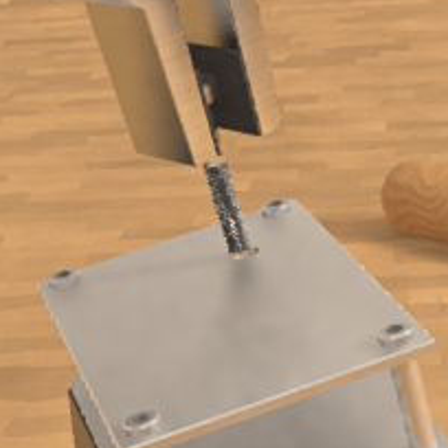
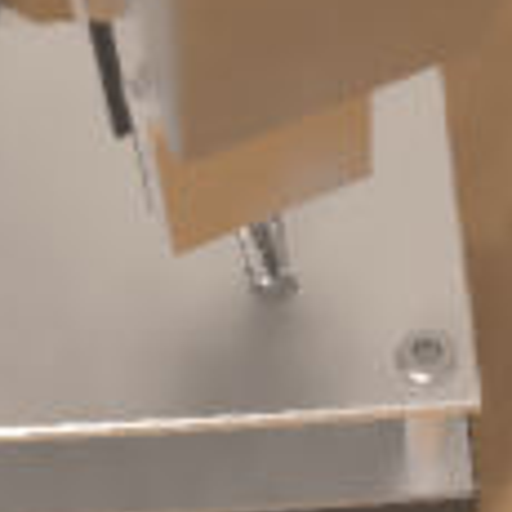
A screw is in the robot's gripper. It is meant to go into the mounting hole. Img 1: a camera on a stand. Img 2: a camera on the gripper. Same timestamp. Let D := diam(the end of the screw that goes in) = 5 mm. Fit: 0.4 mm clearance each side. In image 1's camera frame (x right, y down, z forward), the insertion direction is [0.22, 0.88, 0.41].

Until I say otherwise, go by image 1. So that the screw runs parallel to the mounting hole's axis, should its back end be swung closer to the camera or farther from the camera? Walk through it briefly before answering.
If it were straight, the screw would be seen about 69° from end-on
It's seen about 66° from end-on
Its back end leans 69 - 66 = 3° closer to the camera, so its tip points farther from the camera
=> Farther

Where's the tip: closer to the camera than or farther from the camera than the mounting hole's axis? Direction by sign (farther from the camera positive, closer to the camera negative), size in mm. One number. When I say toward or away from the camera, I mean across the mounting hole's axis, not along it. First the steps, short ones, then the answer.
Image 1: tip at (239, 250), mounting hole at (245, 252)
Image 2: tip at (267, 267), mounting hole at (273, 281)
Let g be the gap along the axis, d the offset away from image 1's camera, and s the offset to the right in image 1
s ≈ -1.1 mm
In image 1 it looks 0.8 mm out along the axis: 0.93 g + 0.36 d = 0.8
In image 2 it looks -0.5 mm across the axis (right is positive): 0.97 d - 0.23 s = -0.5
Solving: g = 1.2 mm, d = -0.8 mm
=> -0.8

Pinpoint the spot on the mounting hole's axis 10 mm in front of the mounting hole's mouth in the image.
(233, 208)

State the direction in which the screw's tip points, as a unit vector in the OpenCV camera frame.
[0.22, 0.87, 0.45]

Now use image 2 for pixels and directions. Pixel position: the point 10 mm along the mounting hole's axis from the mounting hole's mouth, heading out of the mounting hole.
(267, 233)

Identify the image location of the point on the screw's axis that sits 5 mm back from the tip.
(262, 243)

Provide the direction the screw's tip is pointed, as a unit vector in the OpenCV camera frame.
[0.04, 0.59, 0.81]

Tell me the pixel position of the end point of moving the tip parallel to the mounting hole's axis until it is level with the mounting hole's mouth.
(268, 272)

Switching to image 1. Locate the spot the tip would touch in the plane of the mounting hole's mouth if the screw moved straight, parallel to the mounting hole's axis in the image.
(240, 255)
